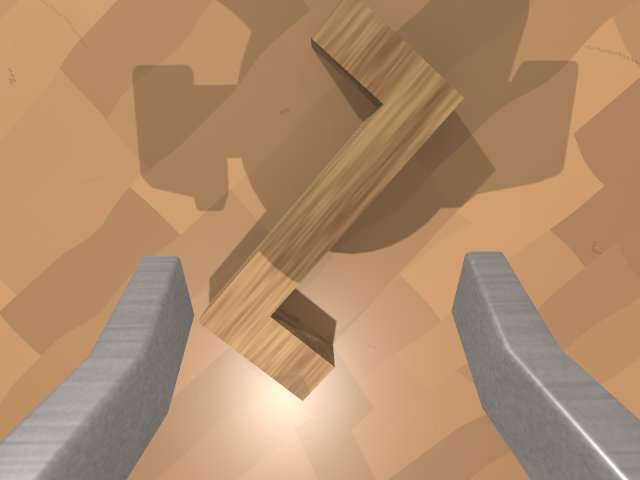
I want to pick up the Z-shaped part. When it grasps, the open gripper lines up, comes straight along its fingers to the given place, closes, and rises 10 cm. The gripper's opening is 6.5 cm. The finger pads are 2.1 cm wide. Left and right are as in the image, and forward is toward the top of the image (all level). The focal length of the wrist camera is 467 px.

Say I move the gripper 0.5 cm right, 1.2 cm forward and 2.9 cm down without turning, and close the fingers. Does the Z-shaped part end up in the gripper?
Yes

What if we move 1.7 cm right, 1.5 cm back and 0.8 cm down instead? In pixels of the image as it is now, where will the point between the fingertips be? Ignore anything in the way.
(385, 329)

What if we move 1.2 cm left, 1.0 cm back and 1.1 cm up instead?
(271, 345)

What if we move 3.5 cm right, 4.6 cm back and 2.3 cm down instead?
(433, 403)

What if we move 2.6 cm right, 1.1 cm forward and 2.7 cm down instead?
(412, 220)

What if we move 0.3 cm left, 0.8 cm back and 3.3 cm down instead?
(312, 277)

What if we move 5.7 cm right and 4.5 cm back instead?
(539, 446)
